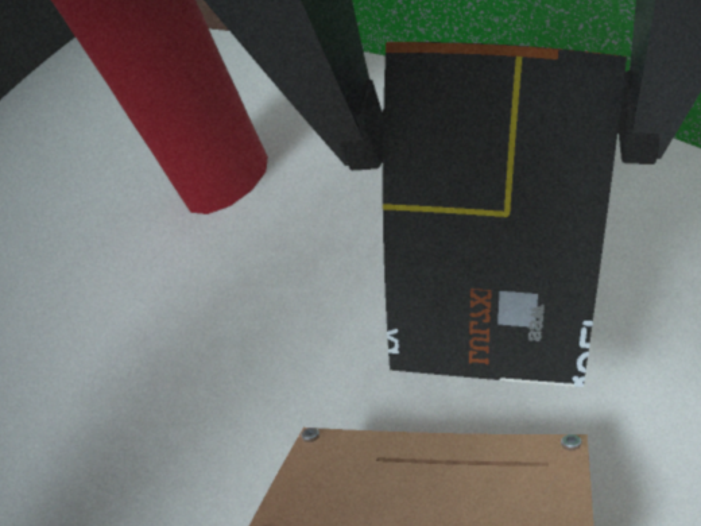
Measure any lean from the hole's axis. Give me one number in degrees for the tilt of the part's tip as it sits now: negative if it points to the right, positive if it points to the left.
+5°
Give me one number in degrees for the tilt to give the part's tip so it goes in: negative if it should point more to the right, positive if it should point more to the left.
-5°
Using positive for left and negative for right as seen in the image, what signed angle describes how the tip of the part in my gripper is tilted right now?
5°
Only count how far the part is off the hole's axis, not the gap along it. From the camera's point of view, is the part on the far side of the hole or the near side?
The near side
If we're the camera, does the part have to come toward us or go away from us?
away from us
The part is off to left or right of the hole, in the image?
Right
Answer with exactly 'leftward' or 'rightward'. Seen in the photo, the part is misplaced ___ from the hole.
rightward
